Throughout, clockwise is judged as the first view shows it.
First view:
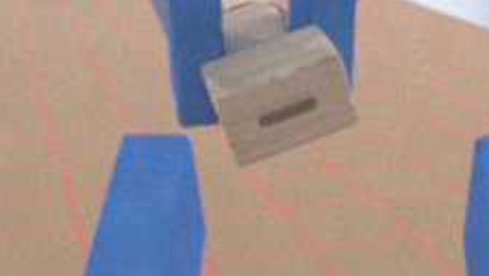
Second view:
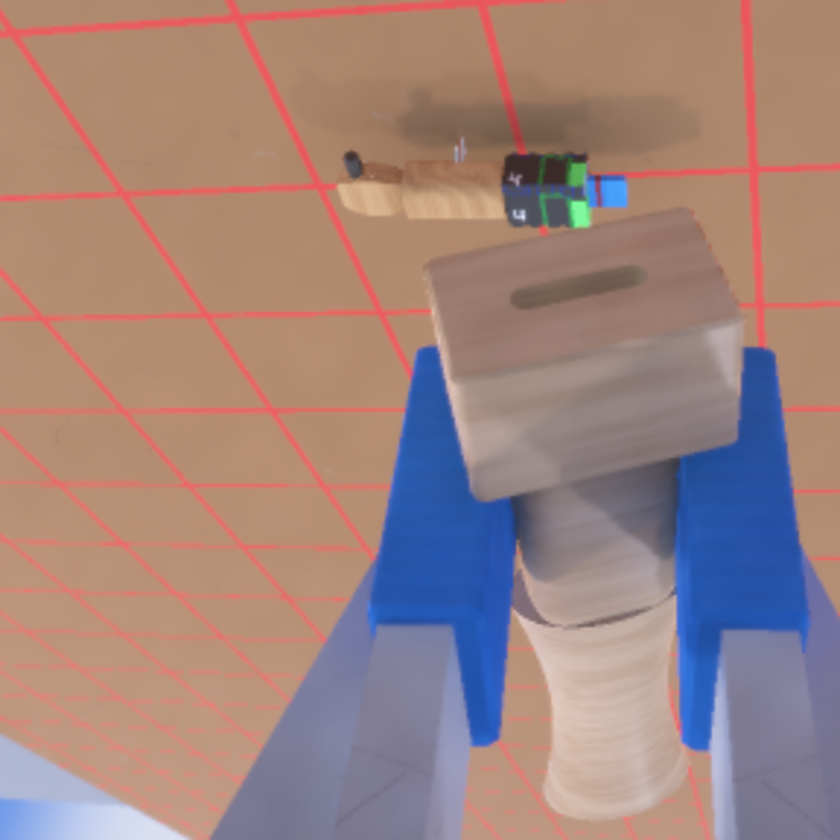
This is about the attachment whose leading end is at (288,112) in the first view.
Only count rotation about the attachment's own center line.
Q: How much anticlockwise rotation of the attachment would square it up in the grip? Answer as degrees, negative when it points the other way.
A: -16

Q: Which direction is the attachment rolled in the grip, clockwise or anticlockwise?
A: anticlockwise
